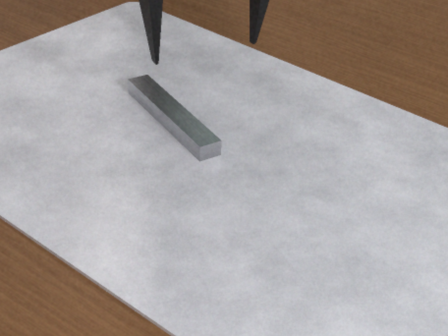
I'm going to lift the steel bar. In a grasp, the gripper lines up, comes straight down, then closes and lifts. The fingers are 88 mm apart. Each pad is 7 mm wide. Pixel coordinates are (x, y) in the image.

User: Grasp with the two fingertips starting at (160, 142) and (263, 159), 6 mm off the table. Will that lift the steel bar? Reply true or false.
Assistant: false
